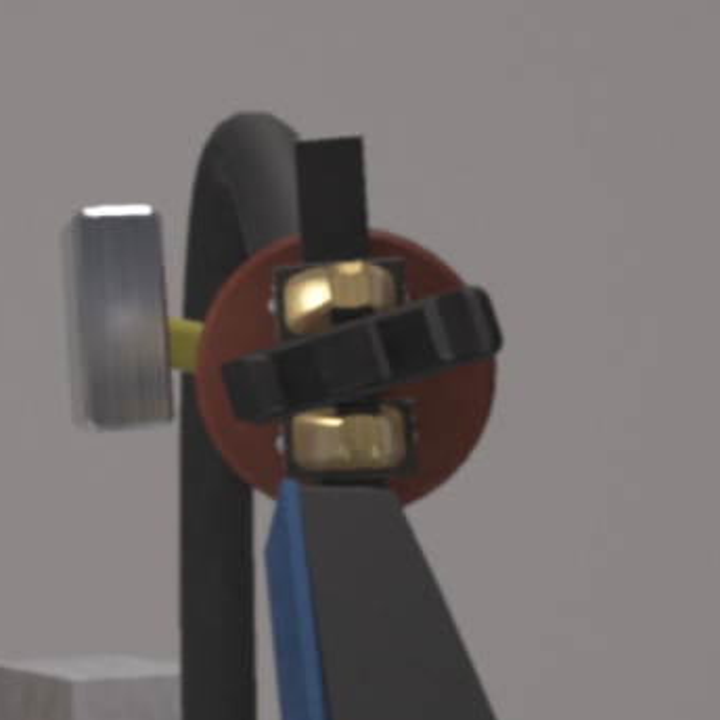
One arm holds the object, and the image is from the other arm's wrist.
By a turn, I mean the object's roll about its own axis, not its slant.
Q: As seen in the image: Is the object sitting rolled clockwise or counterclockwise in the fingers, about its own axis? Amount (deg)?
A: 14 deg counterclockwise
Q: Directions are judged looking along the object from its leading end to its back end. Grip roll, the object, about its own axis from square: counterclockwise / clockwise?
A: counterclockwise
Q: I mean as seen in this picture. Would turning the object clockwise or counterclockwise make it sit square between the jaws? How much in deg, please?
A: 14 deg clockwise
